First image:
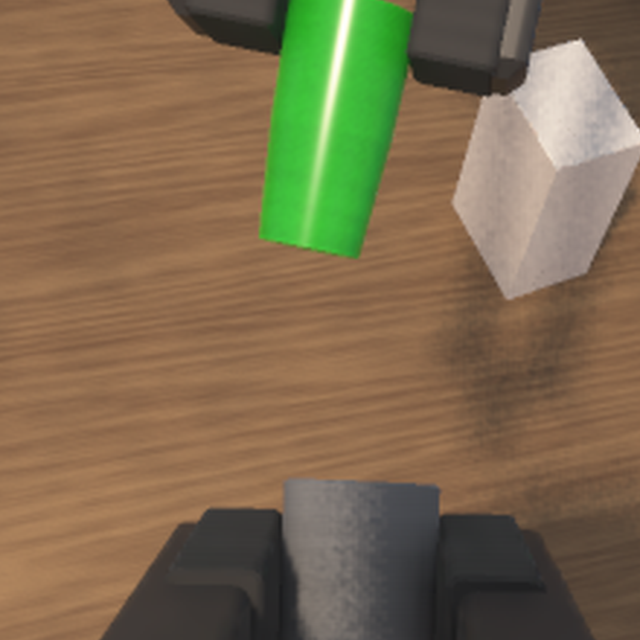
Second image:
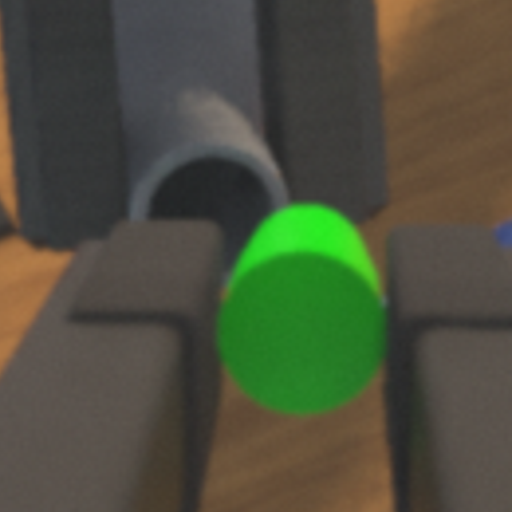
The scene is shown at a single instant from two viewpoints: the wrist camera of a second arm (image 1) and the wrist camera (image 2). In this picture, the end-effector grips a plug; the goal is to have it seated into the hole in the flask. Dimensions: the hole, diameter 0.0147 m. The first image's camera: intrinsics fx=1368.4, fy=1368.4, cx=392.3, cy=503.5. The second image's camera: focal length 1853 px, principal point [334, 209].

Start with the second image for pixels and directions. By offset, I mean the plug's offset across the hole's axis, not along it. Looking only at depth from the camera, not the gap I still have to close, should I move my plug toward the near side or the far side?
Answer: Toward the far side.

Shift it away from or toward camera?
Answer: Away

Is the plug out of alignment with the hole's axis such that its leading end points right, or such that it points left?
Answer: Right

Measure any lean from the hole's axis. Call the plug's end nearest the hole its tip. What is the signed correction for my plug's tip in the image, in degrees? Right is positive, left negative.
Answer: -6.4°

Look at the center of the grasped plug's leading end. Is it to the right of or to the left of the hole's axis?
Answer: Right

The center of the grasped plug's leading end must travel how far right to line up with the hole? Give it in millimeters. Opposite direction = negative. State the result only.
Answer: -7.9

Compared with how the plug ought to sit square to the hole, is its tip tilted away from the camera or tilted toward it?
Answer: Away from the camera
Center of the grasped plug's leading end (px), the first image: [308, 249]
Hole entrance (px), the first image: [362, 482]
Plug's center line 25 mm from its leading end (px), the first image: [351, 24]
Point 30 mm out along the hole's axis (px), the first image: [373, 224]
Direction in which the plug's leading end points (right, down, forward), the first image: [-0.20, 0.97, 0.14]
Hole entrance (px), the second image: [211, 217]
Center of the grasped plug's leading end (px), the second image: [306, 262]
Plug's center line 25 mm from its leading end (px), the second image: [302, 327]
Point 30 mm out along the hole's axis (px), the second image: [242, 317]
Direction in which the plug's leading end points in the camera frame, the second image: [0.00, -0.20, 0.98]
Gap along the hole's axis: 26.1 mm
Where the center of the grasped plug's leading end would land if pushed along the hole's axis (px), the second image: [272, 182]
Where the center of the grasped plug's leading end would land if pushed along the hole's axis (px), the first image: [299, 479]

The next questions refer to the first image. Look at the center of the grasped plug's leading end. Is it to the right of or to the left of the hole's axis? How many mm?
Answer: Left, 7.3 mm

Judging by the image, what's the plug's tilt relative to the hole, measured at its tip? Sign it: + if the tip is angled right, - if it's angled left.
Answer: -8.7°

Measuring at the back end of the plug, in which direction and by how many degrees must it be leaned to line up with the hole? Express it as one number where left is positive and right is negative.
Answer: +8.7°
